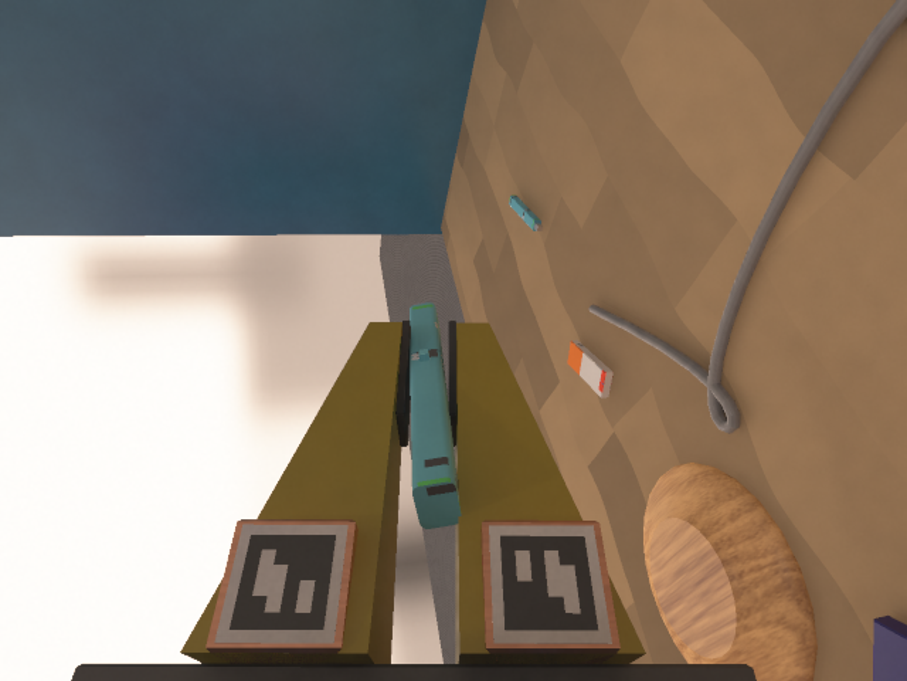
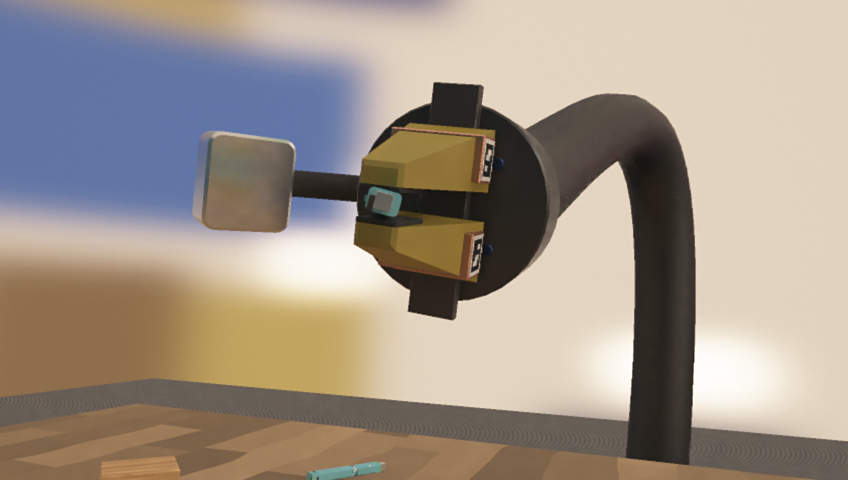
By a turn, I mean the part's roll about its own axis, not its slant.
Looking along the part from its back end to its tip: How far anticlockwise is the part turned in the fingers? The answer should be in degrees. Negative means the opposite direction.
9
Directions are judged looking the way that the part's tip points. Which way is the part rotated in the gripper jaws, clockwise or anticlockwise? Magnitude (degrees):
anticlockwise, 9°
